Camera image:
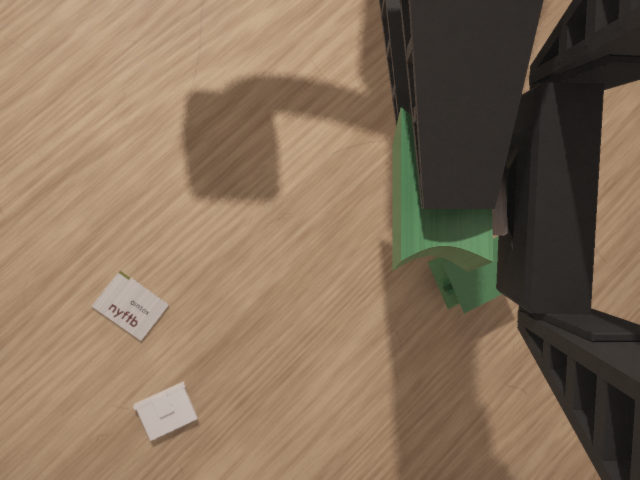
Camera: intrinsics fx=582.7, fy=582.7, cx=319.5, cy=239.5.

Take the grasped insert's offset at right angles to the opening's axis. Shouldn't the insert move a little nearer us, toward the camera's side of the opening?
No
